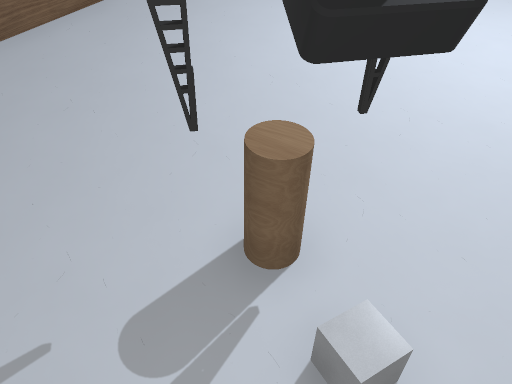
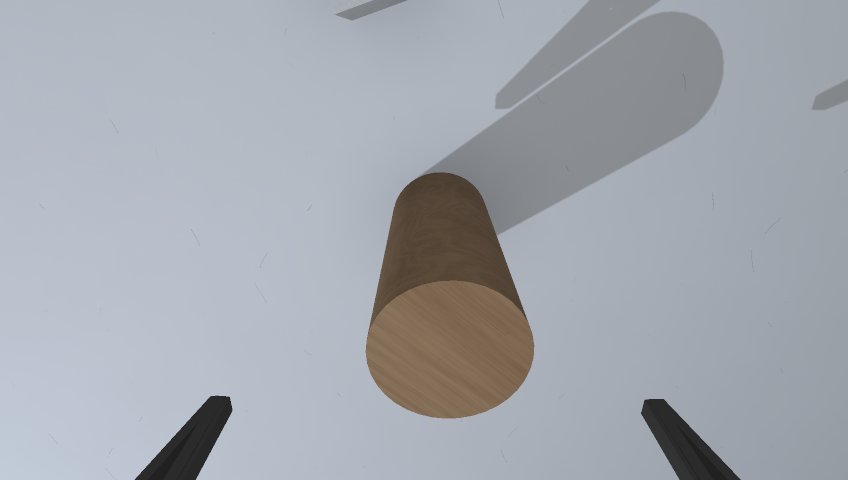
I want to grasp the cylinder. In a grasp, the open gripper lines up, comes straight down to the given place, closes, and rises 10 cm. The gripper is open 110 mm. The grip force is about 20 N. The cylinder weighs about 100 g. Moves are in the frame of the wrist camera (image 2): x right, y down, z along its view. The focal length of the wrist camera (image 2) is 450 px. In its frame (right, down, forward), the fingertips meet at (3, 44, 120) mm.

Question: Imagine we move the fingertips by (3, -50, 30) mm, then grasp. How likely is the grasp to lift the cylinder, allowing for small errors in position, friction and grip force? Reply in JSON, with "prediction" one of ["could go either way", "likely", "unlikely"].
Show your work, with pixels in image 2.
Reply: Open fingertips: (278, 222) and (606, 224)
Their height above the table: 65 mm
Way in: clear.
The fingers overlap it by 40 mm from their tips.
They meet a corner or a slope.
That's too steep for friction to hold.
Answer: {"prediction": "unlikely"}
